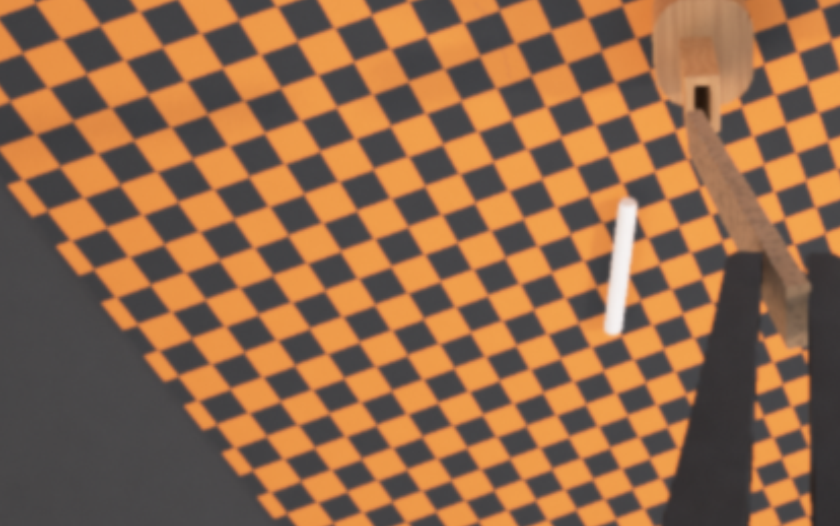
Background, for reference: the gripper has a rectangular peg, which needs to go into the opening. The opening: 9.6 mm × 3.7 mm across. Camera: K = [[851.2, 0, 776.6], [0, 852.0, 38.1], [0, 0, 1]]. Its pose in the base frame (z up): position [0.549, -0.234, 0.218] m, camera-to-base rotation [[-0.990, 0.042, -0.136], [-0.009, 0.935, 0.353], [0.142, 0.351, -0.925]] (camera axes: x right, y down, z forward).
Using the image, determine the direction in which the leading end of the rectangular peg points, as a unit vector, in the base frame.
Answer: [0.14, 0.10, -0.98]
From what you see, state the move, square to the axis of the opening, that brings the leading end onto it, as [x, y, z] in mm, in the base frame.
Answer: [-2.3, 0.0, 0.0]
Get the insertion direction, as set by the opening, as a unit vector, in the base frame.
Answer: [0.00, 0.00, -1.00]
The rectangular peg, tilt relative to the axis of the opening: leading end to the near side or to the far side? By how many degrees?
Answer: far side, 5°
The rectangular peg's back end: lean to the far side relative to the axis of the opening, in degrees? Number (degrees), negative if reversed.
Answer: -5
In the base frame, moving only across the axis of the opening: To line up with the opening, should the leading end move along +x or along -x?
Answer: -x
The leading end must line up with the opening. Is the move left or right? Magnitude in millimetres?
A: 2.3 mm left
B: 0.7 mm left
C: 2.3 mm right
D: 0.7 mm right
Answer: C
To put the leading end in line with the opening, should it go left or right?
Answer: right
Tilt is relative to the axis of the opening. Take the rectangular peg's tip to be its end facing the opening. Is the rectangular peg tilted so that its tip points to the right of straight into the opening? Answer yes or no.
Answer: no
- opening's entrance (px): [702, 105]
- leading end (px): [695, 131]
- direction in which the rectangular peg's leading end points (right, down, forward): [-0.28, -0.25, 0.93]
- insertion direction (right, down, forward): [-0.14, -0.35, 0.93]
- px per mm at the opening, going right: 4.6
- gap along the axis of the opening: 12.5 mm
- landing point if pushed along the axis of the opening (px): [692, 106]
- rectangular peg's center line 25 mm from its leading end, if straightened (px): [702, 194]
